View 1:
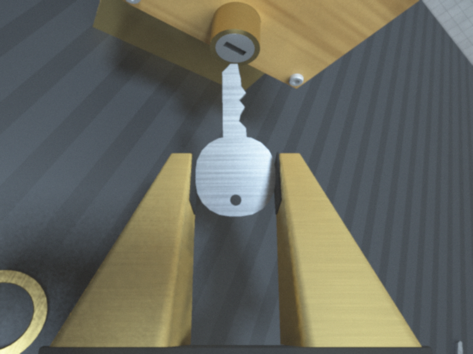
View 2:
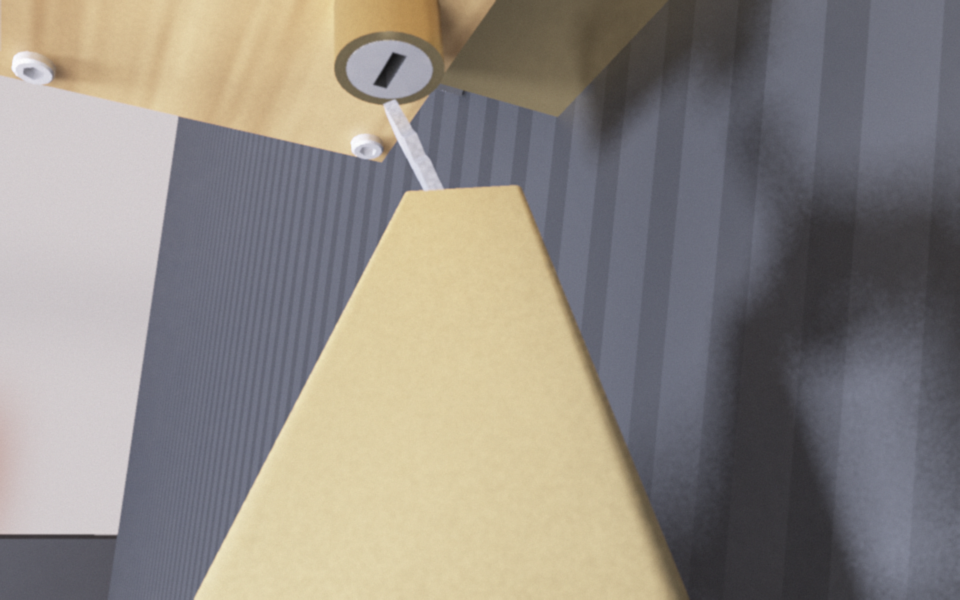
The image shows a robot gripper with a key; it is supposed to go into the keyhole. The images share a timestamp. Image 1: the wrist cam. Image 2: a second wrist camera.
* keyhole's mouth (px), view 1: [235, 48]
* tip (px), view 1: [234, 65]
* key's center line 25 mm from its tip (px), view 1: [234, 134]
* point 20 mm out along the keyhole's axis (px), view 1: [232, 93]
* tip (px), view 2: [390, 106]
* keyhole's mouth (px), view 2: [389, 70]
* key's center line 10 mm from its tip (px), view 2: [413, 149]
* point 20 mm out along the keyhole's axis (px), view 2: [393, 170]
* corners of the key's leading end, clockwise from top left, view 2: [383, 104], [395, 99], [398, 109], [386, 114]
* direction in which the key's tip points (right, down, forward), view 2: [-0.41, -0.79, 0.46]
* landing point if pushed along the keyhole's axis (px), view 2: [389, 70]
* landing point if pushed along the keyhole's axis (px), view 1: [235, 48]
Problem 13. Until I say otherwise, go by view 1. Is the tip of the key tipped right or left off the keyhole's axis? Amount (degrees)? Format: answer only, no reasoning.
4° left
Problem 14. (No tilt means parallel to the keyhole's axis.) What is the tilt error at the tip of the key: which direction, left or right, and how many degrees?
Left, 4°
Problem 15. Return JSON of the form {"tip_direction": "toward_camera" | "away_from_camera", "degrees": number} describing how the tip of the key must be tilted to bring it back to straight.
{"tip_direction": "away_from_camera", "degrees": 20}
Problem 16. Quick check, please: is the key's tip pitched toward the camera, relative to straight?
Yes
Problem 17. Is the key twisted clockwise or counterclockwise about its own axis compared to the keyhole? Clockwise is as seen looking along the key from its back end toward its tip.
counterclockwise
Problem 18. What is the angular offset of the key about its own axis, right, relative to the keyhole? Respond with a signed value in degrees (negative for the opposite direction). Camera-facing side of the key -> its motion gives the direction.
-34
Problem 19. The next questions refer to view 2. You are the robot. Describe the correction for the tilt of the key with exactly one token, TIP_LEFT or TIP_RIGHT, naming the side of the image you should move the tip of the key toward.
TIP_RIGHT
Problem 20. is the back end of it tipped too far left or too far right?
right
